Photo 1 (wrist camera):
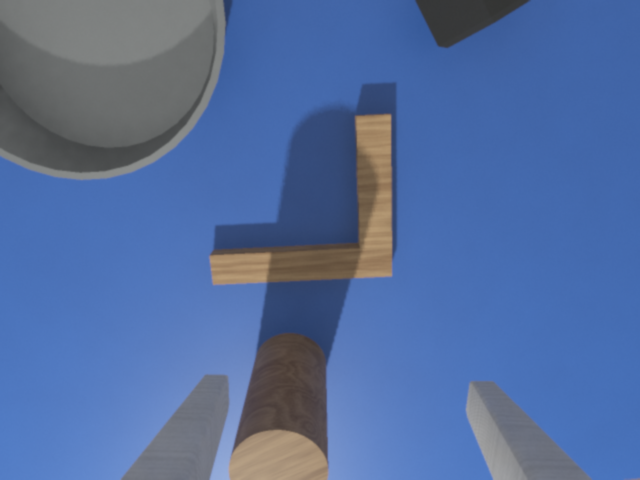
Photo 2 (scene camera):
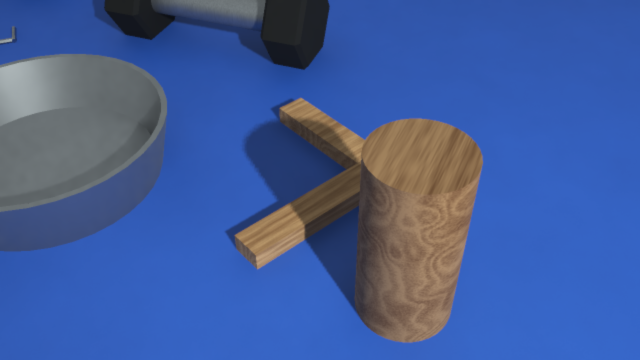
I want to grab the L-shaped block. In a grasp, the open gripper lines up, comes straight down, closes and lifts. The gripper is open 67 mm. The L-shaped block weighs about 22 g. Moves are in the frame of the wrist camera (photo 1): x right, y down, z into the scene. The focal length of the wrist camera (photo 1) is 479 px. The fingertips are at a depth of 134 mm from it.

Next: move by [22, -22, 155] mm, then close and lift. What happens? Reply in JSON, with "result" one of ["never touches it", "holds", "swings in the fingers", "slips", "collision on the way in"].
{"result": "collision on the way in"}
